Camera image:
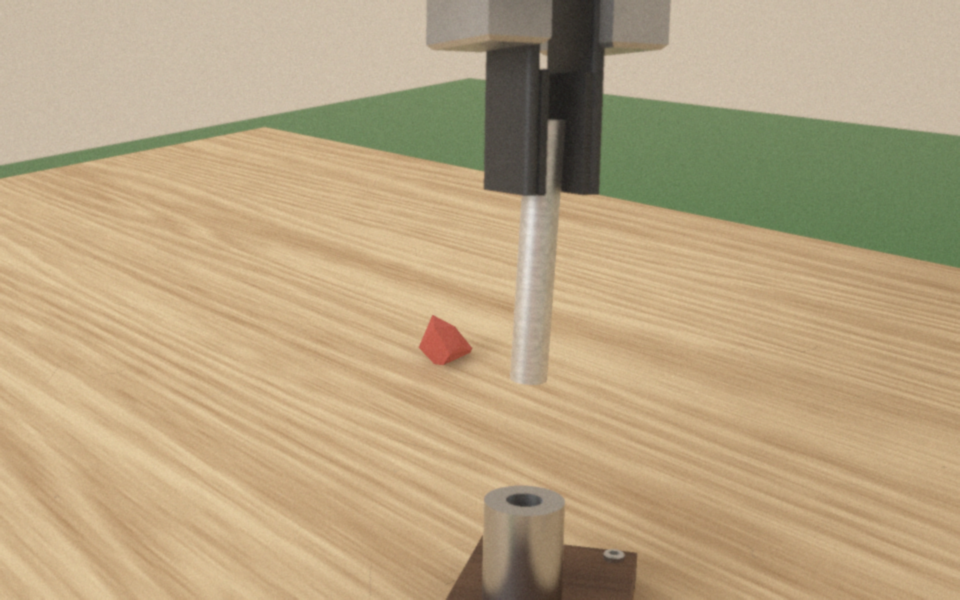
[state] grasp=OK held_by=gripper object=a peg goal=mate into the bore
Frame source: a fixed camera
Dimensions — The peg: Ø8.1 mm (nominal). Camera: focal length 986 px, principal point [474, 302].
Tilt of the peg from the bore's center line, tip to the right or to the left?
Left
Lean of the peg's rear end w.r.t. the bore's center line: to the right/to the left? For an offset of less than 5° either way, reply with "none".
none
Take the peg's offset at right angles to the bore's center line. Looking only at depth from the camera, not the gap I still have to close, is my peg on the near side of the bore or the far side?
It's on the near side.
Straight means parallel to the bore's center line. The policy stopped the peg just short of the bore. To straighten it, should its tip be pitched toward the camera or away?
Its tip should be pitched toward the camera.
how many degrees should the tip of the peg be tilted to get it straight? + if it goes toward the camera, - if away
+2°
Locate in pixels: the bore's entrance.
[524, 500]
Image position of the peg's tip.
[528, 379]
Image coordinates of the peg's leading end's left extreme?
[509, 378]
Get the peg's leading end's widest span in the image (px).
37
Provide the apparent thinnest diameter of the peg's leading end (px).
11
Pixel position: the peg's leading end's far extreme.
[528, 374]
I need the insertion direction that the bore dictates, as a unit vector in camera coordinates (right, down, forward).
[-0.02, 0.98, 0.18]
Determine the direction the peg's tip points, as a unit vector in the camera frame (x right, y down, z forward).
[-0.05, 0.98, 0.21]
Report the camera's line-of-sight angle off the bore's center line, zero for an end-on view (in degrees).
69
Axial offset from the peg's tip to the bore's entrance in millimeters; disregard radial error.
28.2 mm
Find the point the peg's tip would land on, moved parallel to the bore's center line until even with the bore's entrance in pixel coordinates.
[525, 502]
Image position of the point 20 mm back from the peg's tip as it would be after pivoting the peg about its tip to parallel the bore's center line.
[530, 288]
